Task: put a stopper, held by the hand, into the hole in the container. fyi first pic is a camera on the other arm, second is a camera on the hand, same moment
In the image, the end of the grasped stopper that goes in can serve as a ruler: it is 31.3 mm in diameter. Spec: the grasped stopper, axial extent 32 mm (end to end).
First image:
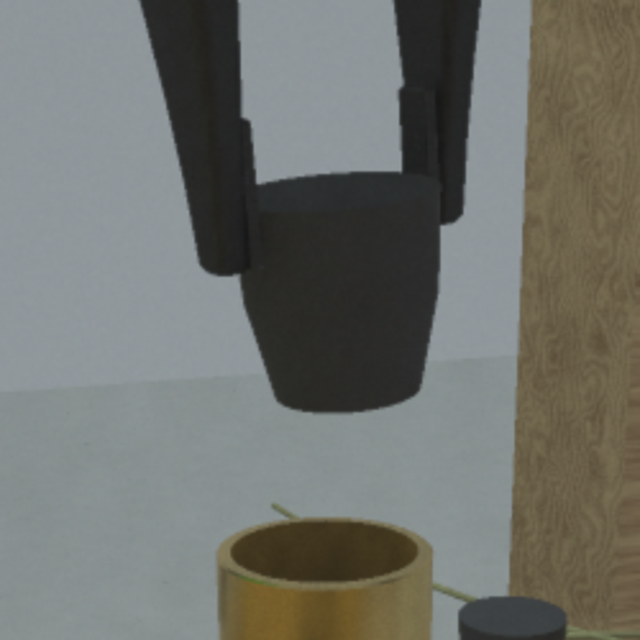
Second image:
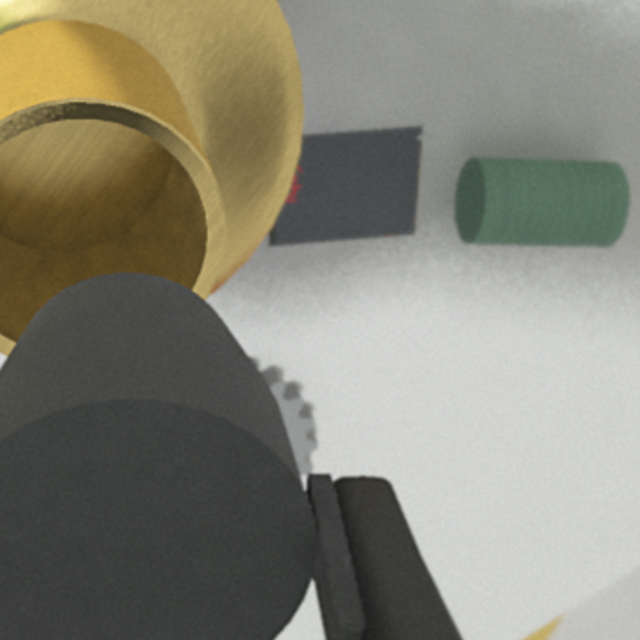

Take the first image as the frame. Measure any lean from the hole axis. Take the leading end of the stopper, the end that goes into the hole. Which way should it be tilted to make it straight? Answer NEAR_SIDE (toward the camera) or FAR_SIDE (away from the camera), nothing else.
NEAR_SIDE
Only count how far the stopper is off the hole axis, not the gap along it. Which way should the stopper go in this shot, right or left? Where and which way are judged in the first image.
It should go left.
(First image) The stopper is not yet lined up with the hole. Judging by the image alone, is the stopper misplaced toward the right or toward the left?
Toward the right
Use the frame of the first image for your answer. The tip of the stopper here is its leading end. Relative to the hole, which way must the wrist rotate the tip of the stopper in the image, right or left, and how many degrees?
Left, 4 degrees
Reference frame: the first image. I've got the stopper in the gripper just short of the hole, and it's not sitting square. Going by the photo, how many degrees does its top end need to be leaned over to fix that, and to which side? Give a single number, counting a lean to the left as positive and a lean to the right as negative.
-4°
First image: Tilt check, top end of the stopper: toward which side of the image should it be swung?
Right
